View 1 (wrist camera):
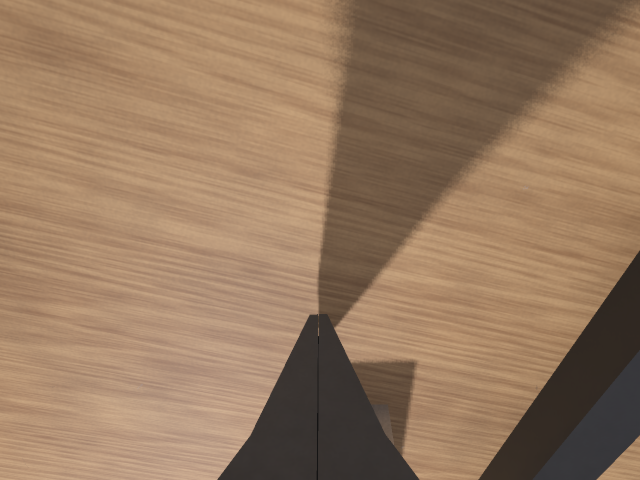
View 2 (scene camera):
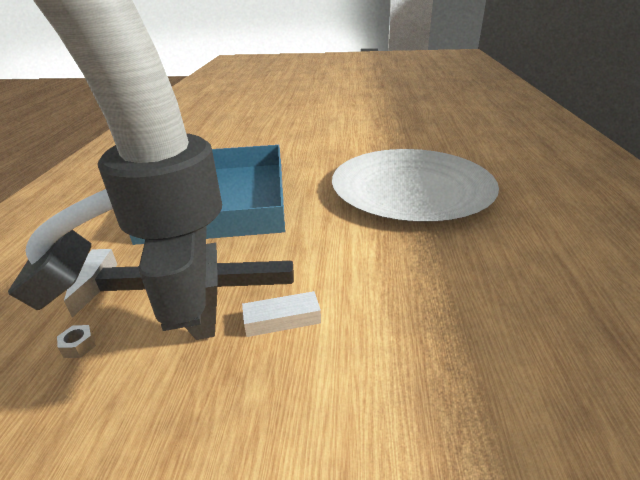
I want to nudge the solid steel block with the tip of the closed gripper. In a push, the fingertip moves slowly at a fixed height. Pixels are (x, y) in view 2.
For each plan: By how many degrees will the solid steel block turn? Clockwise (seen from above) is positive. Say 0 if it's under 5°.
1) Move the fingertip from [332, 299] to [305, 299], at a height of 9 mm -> -11
